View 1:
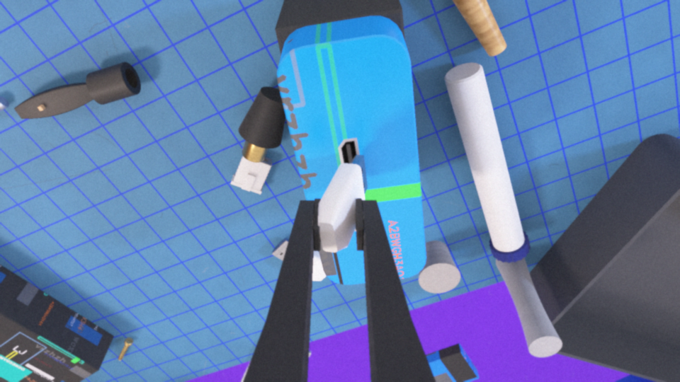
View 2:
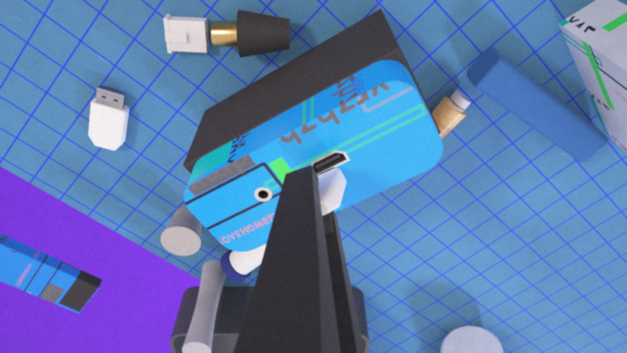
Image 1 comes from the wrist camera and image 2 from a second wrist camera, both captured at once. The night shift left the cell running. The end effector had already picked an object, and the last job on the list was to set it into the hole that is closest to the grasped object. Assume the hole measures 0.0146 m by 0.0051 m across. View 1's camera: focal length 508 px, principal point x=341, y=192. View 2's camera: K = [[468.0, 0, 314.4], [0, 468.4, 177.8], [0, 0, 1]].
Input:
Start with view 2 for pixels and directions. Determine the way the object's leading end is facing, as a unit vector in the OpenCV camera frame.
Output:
[0.16, -0.33, 0.93]
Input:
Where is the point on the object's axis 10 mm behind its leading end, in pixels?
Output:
x=321, y=185
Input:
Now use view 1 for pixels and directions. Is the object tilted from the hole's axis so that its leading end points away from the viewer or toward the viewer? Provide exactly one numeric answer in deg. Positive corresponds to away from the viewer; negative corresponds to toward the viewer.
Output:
-2.1
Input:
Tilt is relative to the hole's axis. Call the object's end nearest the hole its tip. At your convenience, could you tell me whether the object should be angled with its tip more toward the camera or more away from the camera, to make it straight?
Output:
Away
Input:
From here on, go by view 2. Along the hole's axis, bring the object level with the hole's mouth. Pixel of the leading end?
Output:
x=324, y=171
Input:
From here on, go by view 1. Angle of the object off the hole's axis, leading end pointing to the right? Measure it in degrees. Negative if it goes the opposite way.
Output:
18.0
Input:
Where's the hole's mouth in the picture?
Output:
x=350, y=159
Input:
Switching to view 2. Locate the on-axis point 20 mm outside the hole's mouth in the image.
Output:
x=329, y=192
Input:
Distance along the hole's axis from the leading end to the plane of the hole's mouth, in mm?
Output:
4 mm
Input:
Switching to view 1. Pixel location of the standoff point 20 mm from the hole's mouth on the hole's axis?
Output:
x=351, y=190
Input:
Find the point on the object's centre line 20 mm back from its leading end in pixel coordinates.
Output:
x=343, y=204
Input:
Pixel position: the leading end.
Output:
x=360, y=170
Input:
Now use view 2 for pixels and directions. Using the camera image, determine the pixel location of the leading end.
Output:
x=325, y=176
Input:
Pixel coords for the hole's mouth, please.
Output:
x=327, y=162
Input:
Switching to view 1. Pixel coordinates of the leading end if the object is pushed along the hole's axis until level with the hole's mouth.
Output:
x=359, y=165
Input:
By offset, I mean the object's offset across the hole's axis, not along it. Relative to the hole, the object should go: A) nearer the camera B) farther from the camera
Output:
A
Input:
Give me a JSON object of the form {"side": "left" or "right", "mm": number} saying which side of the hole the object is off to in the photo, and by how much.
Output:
{"side": "right", "mm": 3}
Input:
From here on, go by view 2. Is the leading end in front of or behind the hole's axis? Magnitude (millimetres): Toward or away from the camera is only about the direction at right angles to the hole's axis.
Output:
4 mm behind
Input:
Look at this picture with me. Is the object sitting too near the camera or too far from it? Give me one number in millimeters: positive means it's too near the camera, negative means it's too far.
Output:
-4 mm
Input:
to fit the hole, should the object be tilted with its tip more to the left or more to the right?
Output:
left
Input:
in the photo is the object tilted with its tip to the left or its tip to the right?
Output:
right
